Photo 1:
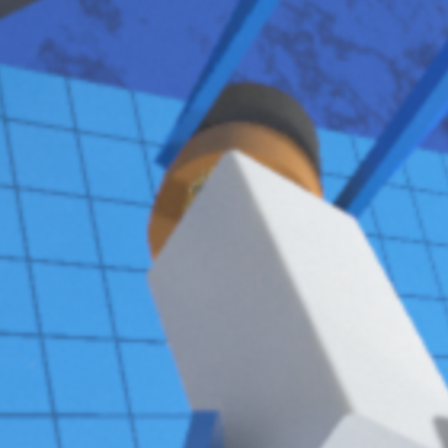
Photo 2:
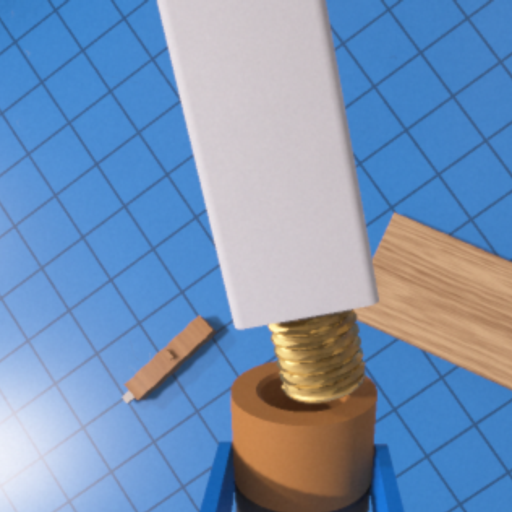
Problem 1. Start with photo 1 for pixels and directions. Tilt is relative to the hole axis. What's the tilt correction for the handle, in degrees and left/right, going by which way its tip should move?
12° right

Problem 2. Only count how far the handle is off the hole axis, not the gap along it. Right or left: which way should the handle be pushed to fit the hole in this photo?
It should be pushed to the right.

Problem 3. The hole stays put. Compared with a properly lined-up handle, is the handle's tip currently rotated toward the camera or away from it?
The tip is rotated 2° toward the camera.

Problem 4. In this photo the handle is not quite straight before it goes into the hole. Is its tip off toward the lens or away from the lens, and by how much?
Toward the lens, 2°

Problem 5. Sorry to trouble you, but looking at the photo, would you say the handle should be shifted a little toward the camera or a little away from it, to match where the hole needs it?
away
